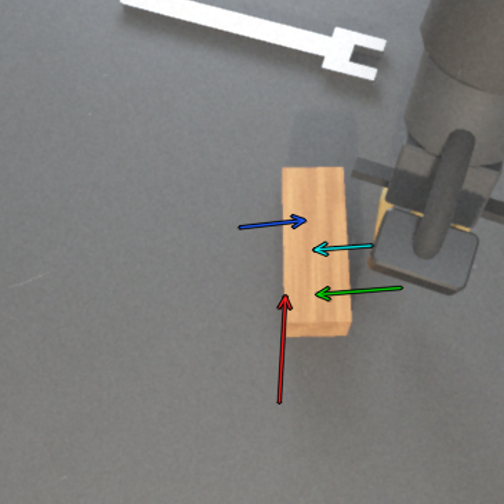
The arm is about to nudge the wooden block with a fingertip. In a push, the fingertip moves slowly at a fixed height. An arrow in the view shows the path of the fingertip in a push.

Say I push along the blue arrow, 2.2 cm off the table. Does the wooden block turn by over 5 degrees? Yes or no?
Yes
